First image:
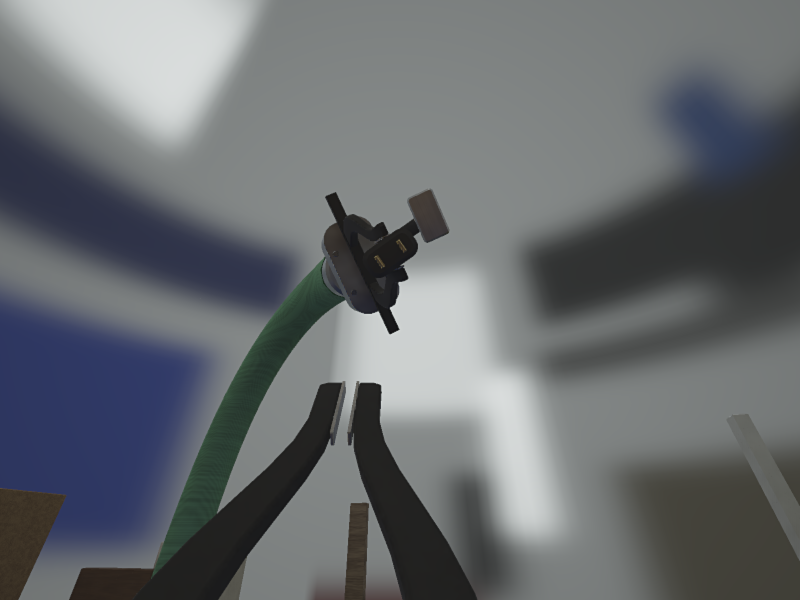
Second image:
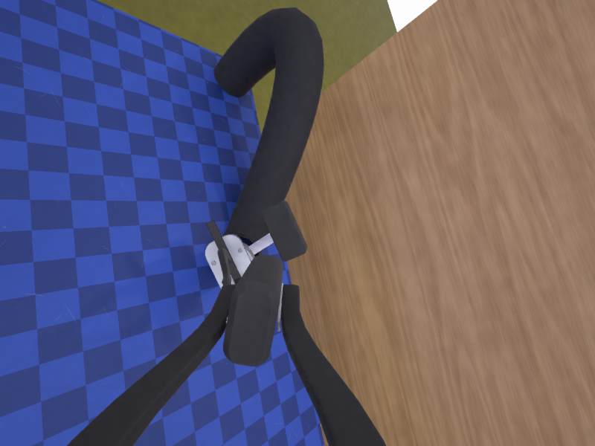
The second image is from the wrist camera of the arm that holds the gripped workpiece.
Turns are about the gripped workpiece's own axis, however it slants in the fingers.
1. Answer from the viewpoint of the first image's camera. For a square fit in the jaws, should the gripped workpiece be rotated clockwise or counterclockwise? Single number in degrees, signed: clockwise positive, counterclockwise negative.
11
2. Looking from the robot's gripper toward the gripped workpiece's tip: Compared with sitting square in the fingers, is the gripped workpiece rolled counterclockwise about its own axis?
No
